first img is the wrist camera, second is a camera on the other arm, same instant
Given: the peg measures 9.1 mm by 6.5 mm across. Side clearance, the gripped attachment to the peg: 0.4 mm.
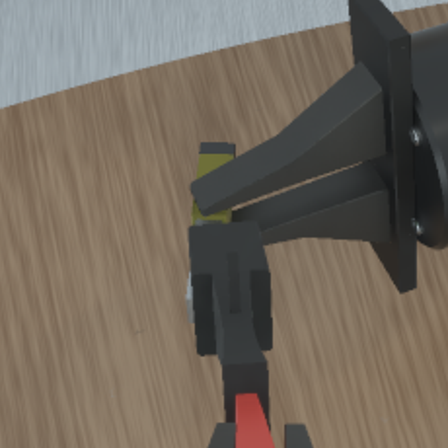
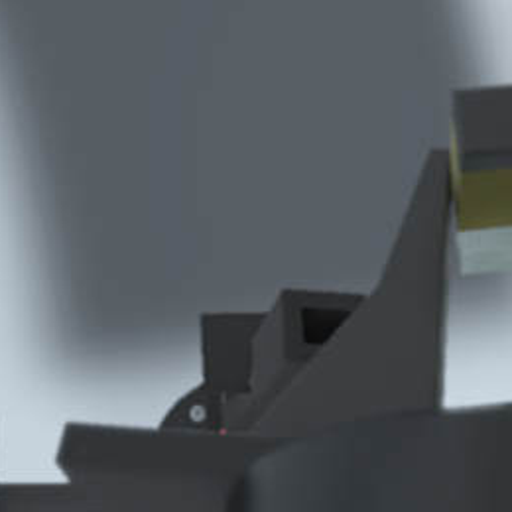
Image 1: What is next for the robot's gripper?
Tilt the gripped attachment's rear end 5° to the left and 24° further from the camera, pivoting on its leading end. Move the gripped attachment 4 mm to the left and 30 mm further from the camera. Then push it straight on.
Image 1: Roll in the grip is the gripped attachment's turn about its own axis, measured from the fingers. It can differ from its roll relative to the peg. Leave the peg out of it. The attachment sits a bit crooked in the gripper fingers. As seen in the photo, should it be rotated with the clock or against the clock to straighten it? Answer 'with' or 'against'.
with
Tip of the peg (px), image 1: (200, 311)
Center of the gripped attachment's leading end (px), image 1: (225, 260)
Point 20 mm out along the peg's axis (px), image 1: (193, 379)
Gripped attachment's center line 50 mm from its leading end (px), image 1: (243, 383)
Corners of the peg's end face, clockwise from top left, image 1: (185, 298), (213, 299), (215, 323), (188, 322)
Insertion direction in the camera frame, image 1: [0.07, -0.84, 0.54]
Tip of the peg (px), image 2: (484, 254)
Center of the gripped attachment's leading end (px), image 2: (327, 326)
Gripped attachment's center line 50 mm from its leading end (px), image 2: (266, 409)
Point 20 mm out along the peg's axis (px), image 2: (480, 284)
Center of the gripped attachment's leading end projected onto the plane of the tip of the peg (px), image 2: (321, 313)
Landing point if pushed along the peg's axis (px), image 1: (228, 225)
